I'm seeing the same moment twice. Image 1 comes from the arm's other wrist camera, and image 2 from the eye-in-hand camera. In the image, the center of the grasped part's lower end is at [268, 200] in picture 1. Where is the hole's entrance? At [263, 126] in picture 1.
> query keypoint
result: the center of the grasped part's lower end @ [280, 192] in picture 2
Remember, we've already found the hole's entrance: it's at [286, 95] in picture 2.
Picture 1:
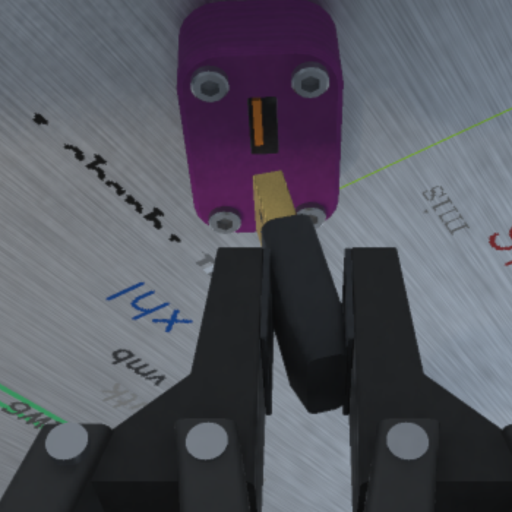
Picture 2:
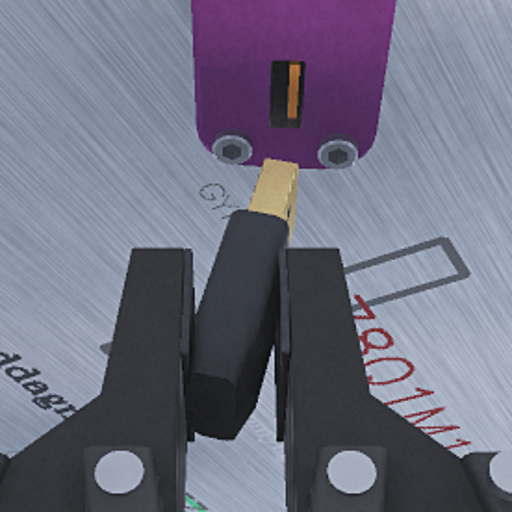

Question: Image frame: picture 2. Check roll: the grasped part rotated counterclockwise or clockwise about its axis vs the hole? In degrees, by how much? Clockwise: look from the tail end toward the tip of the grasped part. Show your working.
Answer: Across its tip, its midline runs from [263, 189] to [297, 195]
Matched to the hole, that would run from [263, 189] to [297, 195]
So it's rolled about 0°
Answer: 0°
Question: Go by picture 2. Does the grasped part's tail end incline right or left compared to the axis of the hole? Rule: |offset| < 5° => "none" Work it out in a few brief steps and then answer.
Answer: Tip at [280, 192]
30 mm back along its center line: [222, 377]
If it were straight, that would be at [270, 382]
The difference has a component of 48.2 px left
At about 8.76 px/mm, that's 48.2 / 8.76 = 5.5 mm
Its tail end leans asin(5.5 / 30) = 11° that way, so its tip points right
Answer: Left
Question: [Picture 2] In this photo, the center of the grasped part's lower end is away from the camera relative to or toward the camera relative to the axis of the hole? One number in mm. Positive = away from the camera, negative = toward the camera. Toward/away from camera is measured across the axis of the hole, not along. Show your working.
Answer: Picture 2: tip at [280, 192], hole at [286, 95]
Picture 1: tip at [268, 200], hole at [263, 126]
Let g be the gap along the axis, d the offset away from picture 2's camera, and s the offset to the right in picture 2
s ≈ -0.2 mm
In picture 2 it looks 12.5 mm out along the axis: 0.65 g + 0.76 d = 12.5
In picture 1 it looks 11.1 mm out along the axis: 0.66 g - 0.76 d = 11.1
Solving: g = 18.0 mm, d = 1.0 mm
Answer: 1.0
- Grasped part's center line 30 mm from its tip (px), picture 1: [318, 358]
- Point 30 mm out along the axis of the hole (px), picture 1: [270, 264]
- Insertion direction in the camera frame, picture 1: [-0.06, -0.79, 0.60]
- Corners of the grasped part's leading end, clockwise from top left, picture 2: [264, 156], [299, 162], [294, 226], [262, 220]
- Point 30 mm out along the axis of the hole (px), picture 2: [278, 256]
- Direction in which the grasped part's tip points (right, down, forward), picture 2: [0.25, -0.78, 0.58]
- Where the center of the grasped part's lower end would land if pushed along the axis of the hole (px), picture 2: [285, 101]
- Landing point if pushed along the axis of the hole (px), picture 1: [264, 121]
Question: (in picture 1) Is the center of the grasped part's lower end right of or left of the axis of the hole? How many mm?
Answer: Right, 0.2 mm
